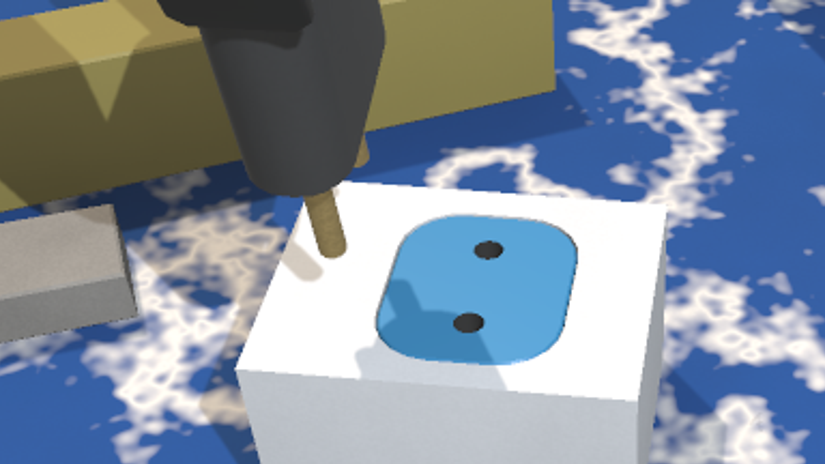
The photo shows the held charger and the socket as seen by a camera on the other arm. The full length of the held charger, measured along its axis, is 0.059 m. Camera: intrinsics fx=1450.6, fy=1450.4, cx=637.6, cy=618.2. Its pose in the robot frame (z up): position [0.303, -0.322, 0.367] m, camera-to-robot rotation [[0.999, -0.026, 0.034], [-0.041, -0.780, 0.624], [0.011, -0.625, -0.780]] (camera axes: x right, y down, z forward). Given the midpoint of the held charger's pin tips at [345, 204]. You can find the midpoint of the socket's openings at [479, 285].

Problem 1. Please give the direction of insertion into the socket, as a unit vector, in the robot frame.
[0.00, 0.00, -1.00]
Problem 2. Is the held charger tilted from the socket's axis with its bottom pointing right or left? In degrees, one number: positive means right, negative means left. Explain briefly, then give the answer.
Bottom at [345, 204]
30 mm back along its center line: [303, 46]
If it were straight, that would be at [313, 23]
The difference has a component of 11.8 px left
At about 7.28 px/mm, that's 11.8 / 7.28 = 1.6 mm
Its upper end leans asin(1.6 / 30) = 3° that way, so its bottom points right
Final answer: 3
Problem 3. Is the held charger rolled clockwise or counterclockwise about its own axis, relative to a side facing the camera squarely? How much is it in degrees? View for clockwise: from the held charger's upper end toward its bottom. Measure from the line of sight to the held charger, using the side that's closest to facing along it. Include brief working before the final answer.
Across its bottom, its midline runs from [332, 203] to [358, 205]
Square to the camera, that would run from [332, 207] to [358, 201]
So it's rolled about 21° clockwise
Final answer: clockwise, 21 degrees
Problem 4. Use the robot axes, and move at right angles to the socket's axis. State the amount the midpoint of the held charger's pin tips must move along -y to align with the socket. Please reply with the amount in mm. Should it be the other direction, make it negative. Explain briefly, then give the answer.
Move right ≈ 19.5 mm, along [0.99, 0.14, 0.00]
Move farther from the camera ≈ -3.4 mm, along [-0.14, 0.99, 0.00]
y: 19.5 × 0.14 + -3.4 × 0.99 = -0.6 mm
Final answer: 0.6
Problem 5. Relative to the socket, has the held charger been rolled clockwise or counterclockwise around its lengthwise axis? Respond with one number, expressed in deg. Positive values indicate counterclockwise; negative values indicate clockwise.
1
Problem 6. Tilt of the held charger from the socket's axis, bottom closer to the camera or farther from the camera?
farther
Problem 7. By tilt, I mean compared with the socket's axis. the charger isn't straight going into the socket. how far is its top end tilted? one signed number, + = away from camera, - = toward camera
-10°
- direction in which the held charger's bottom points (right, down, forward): [0.01, 0.48, 0.88]
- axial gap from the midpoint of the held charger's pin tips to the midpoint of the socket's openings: 15.7 mm
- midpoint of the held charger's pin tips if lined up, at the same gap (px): [471, 205]
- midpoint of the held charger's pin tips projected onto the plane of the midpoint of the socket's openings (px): [359, 284]
